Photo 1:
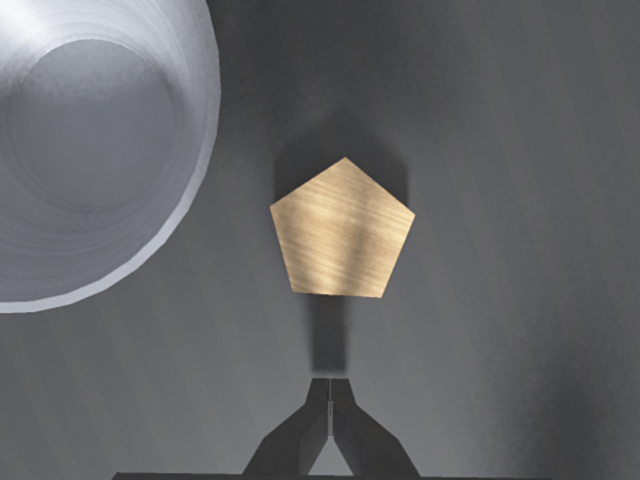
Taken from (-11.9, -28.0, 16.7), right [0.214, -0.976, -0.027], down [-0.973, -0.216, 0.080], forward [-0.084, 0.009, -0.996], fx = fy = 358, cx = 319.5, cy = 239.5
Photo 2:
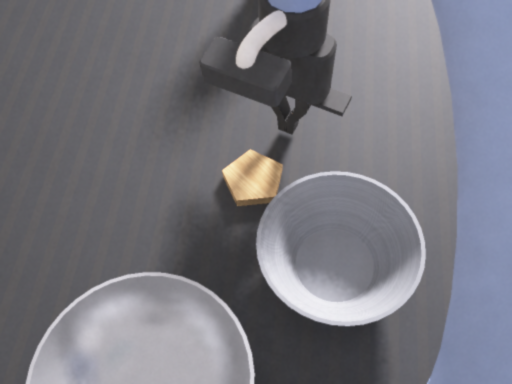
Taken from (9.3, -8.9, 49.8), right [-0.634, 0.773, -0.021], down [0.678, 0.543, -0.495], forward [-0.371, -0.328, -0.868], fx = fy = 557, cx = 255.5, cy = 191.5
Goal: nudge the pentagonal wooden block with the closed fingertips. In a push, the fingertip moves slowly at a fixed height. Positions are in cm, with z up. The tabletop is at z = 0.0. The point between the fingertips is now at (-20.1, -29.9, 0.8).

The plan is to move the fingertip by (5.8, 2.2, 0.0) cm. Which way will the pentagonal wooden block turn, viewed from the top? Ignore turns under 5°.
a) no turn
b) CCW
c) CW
c

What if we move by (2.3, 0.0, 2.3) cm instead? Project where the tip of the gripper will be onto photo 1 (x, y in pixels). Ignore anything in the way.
(343, 369)

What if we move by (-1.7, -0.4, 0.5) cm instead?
(330, 437)
